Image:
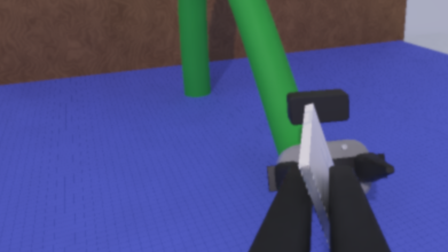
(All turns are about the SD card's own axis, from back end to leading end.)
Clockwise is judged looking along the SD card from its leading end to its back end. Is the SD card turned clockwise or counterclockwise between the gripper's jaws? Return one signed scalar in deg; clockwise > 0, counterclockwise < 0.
17.9
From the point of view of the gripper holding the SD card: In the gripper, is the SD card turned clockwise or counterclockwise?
counterclockwise
